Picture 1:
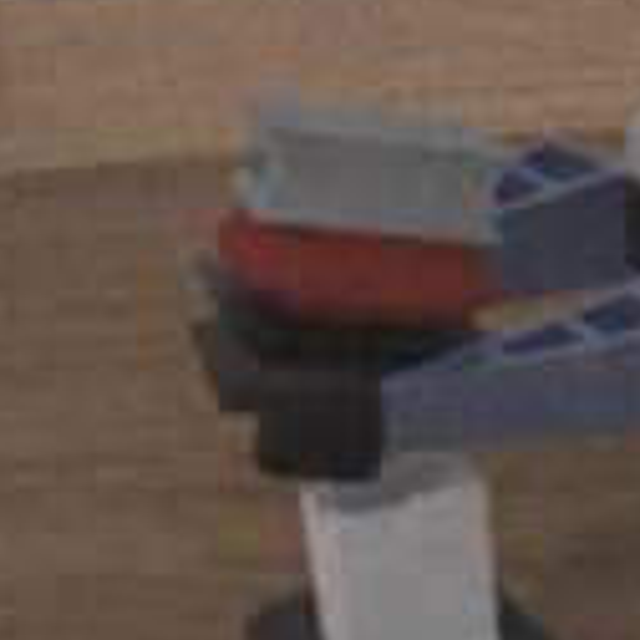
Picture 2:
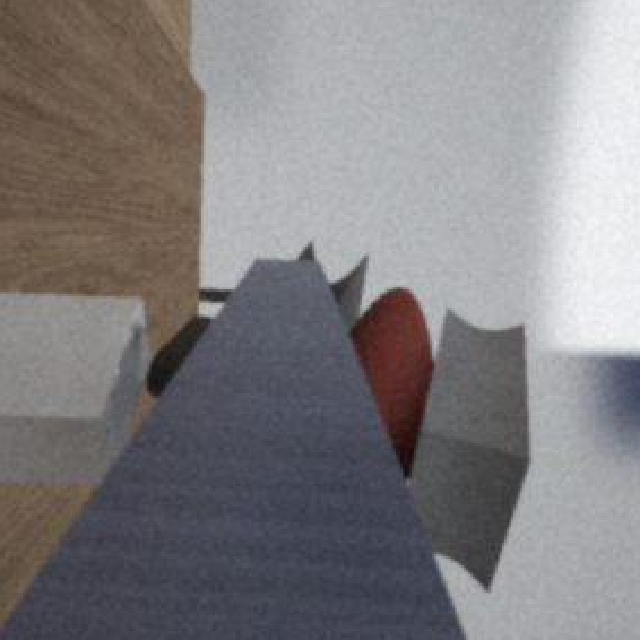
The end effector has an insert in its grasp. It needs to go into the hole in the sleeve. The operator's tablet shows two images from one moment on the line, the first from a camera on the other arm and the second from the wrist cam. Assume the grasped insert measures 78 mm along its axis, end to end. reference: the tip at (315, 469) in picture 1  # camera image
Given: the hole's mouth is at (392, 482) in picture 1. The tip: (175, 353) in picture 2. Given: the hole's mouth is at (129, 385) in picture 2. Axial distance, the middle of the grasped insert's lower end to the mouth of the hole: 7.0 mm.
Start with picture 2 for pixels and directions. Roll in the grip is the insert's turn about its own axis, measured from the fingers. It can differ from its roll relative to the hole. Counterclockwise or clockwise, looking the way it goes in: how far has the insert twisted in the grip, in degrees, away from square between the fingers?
clockwise, 10 degrees
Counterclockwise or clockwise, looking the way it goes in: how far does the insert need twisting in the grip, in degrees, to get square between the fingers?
counterclockwise, 10 degrees
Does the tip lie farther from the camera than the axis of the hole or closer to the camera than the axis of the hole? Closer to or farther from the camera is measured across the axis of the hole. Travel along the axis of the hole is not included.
Farther
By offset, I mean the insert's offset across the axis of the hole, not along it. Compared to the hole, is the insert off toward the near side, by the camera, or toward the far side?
Toward the far side, 14.8 mm.
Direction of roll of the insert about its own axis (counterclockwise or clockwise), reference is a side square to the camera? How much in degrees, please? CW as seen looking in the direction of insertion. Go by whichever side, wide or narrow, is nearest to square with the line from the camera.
35° counterclockwise
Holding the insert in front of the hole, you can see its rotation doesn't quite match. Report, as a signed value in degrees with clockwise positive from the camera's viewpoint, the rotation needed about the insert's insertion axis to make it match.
-10 degrees
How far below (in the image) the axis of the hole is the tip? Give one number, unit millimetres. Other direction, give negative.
-7.6
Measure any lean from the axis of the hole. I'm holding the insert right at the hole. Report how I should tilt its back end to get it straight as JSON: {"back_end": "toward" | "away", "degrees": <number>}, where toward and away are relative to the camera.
{"back_end": "away", "degrees": 13}
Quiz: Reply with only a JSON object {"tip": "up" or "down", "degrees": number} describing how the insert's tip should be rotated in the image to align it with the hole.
{"tip": "down", "degrees": 12}
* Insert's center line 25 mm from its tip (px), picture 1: (334, 366)
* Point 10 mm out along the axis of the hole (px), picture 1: (387, 445)
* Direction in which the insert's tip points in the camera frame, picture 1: [-0.20, 0.94, 0.28]
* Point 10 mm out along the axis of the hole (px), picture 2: (175, 386)
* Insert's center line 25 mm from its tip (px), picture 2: (272, 379)
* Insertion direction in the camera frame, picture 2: [-1.00, -0.04, 0.01]
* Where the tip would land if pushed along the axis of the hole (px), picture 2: (146, 351)
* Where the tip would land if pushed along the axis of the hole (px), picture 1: (319, 495)
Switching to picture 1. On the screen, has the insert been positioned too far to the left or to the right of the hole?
It has been positioned too far to the left.
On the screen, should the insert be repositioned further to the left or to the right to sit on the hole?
It should be repositioned further to the right.
